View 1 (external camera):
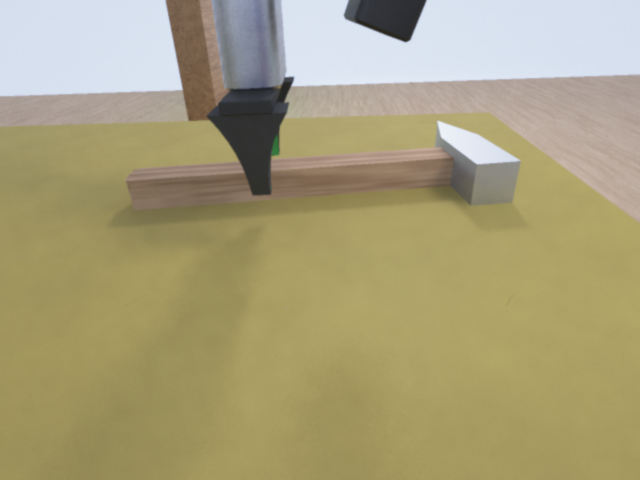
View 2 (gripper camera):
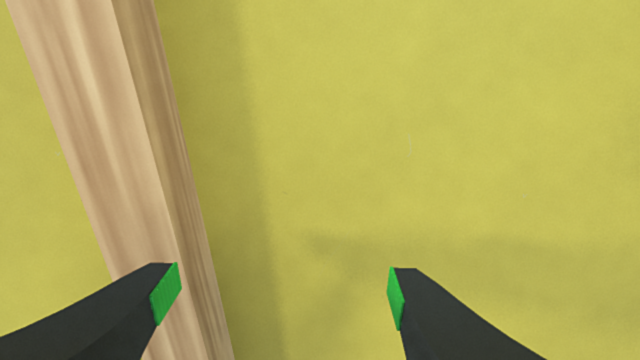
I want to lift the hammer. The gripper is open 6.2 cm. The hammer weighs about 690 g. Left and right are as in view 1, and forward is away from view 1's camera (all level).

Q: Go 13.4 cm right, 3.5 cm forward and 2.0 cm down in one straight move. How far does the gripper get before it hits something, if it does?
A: About 8.8 cm
